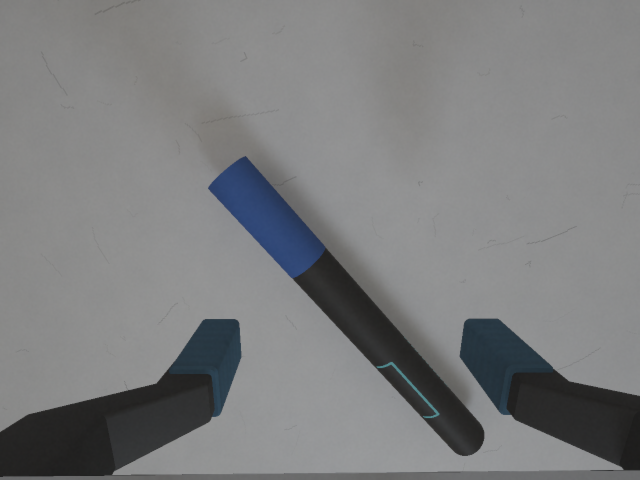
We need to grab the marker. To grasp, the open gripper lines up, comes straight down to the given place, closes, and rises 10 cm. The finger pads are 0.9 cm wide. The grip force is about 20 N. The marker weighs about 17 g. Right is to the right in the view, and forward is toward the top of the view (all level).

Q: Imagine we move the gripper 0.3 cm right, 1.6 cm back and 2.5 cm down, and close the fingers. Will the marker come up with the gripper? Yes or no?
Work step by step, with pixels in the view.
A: Open fingertips: [269, 339] and [434, 339]
Their height above the table: 1.3 cm
Way in: clear.
The fingers overlap it by 0.3 cm from their tips.
They meet a corner or a slope.
That's too steep for friction to hold.
Answer: No

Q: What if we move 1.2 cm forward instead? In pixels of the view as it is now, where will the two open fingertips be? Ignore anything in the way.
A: [238, 297] and [466, 297]

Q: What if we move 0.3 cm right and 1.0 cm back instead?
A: [254, 370] and [468, 369]

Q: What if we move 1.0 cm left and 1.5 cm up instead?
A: [178, 378] and [444, 376]

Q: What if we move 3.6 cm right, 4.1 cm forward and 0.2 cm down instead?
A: [380, 184] and [619, 185]

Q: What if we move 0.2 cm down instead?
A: [242, 336] and [458, 335]

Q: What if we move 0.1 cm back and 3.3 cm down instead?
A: [261, 292] and [421, 292]
